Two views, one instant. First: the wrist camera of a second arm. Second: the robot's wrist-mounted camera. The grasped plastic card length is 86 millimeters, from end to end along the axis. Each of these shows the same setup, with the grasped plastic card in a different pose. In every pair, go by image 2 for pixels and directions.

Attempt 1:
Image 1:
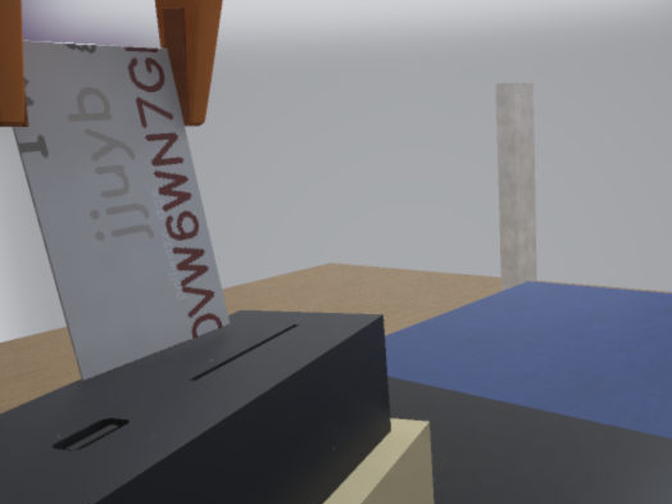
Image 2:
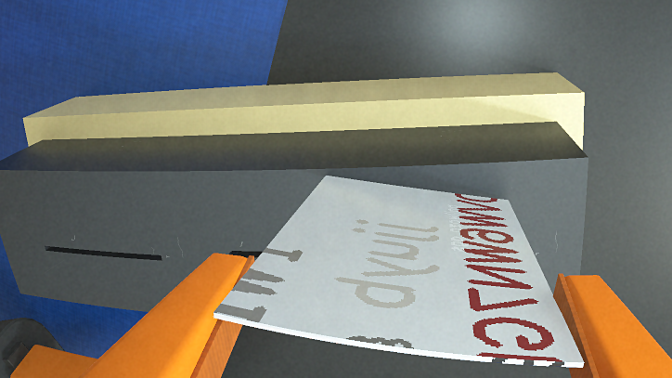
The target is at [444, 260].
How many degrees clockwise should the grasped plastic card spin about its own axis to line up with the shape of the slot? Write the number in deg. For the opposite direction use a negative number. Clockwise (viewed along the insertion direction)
-10
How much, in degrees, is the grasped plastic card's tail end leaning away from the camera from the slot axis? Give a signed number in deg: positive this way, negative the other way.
-7
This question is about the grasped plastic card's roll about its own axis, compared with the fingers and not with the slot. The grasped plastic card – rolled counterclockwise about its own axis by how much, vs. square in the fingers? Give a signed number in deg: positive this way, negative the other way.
-4
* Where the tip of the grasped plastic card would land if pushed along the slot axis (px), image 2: [417, 188]
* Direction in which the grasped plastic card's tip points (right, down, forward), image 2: [0.04, -0.12, 0.99]

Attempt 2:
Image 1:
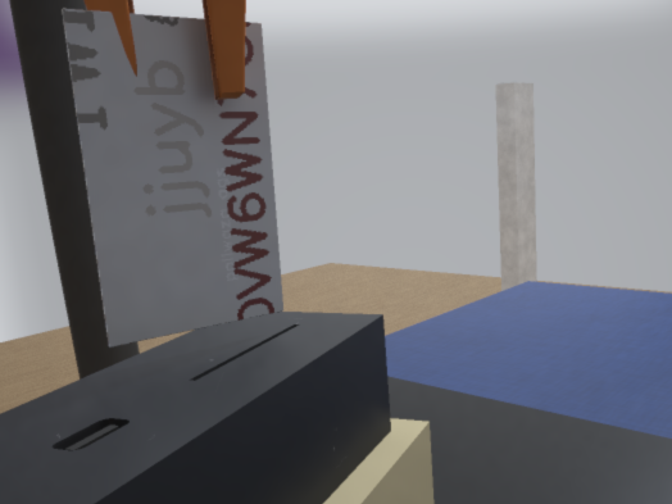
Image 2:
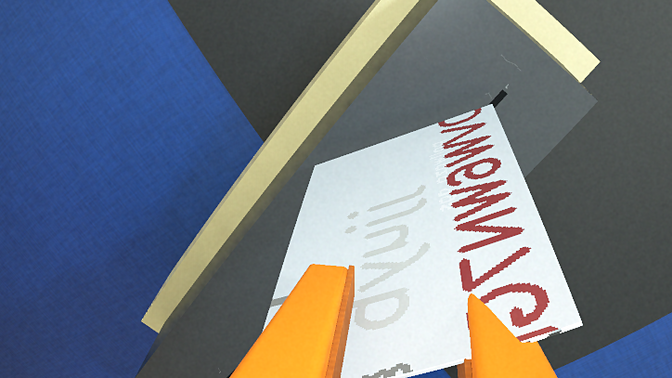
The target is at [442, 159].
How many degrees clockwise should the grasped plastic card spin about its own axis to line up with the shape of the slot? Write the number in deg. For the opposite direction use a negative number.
-30
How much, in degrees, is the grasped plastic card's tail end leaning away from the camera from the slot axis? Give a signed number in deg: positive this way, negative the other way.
1
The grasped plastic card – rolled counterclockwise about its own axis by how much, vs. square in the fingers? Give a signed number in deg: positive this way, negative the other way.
24
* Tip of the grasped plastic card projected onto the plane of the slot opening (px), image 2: [402, 128]
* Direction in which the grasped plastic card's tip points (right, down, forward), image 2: [-0.02, -0.36, 0.93]

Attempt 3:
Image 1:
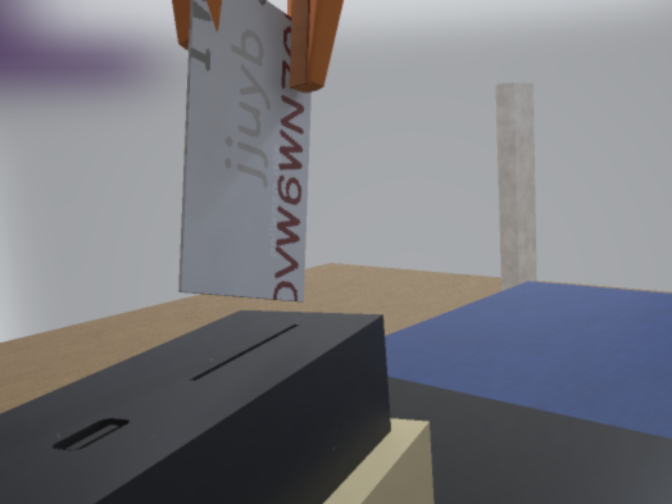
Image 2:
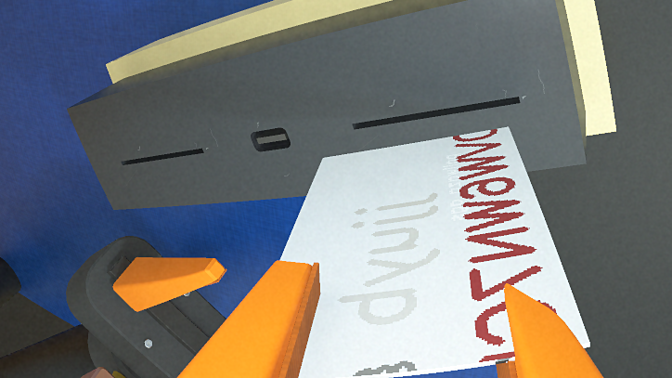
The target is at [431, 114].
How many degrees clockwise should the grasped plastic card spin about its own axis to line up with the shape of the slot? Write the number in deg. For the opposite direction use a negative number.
-5
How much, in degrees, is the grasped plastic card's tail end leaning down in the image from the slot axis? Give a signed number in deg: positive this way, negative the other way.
-5
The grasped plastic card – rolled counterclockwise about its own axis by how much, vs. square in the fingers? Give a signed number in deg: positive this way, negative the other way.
14
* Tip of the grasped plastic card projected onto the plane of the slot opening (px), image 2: [428, 121]
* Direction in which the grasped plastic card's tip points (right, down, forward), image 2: [0.02, -0.33, 0.94]

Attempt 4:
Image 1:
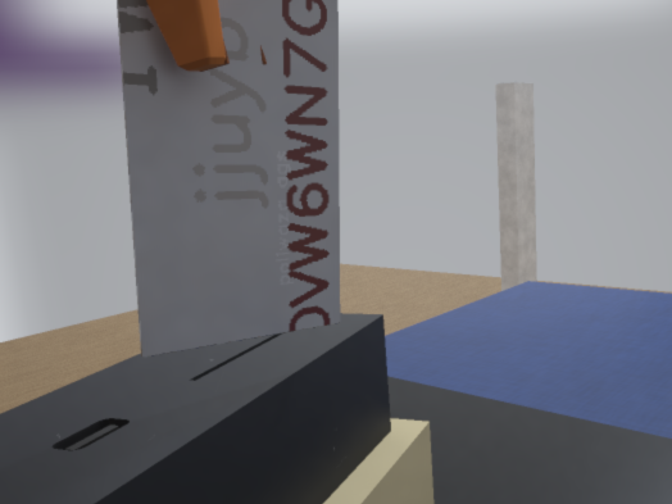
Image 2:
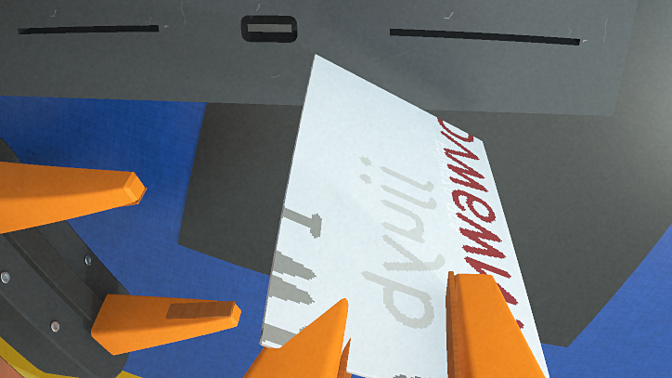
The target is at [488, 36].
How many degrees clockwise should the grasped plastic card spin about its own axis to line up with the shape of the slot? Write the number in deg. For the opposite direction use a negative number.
-30
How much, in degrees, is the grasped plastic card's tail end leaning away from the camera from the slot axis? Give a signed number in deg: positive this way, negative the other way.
4
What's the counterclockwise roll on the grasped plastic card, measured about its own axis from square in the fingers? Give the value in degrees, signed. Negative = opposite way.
-30
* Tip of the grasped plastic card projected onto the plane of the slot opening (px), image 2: [402, 84]
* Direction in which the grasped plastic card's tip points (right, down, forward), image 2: [-0.07, -0.52, 0.85]
